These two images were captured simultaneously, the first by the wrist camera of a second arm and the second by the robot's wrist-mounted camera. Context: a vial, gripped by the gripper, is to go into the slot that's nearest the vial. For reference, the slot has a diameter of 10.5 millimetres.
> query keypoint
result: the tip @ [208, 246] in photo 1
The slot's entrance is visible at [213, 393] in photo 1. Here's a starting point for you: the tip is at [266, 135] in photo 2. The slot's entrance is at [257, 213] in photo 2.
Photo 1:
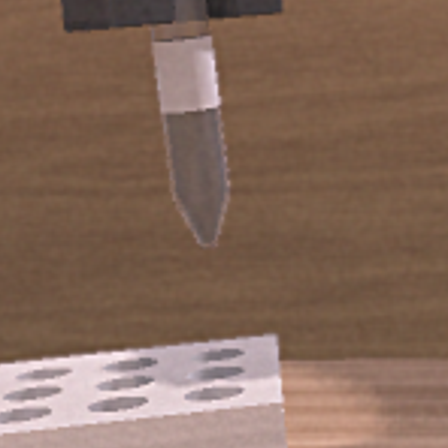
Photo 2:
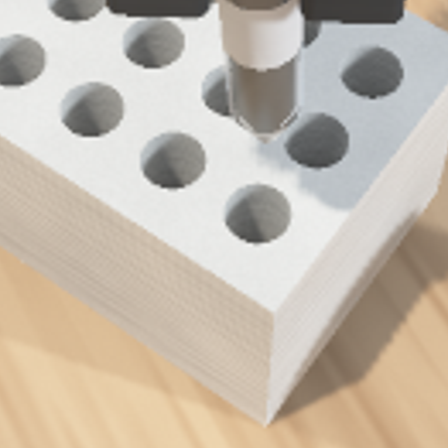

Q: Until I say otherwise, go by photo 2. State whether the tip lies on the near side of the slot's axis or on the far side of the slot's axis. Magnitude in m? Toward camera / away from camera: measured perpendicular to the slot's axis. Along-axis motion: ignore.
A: 0.002 m to the near side

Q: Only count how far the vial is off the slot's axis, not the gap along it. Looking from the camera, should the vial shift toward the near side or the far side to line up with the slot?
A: Far side

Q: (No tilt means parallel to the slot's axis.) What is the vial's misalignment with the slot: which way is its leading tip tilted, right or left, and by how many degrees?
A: Right, 3 degrees

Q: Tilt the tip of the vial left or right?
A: Left

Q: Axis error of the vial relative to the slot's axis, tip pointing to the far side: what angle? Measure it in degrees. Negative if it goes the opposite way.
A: 1

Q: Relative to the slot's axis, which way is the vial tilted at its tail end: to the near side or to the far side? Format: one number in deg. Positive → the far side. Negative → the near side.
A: -1
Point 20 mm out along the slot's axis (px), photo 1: [202, 277]
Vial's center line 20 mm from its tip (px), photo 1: [193, 130]
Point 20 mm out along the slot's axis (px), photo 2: [260, 145]
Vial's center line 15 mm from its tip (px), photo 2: [263, 75]
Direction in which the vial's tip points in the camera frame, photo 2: [0.04, 0.51, 0.86]
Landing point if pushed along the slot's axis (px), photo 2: [262, 222]
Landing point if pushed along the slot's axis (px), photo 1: [222, 393]

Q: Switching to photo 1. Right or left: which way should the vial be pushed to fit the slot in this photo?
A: It should be pushed to the left.
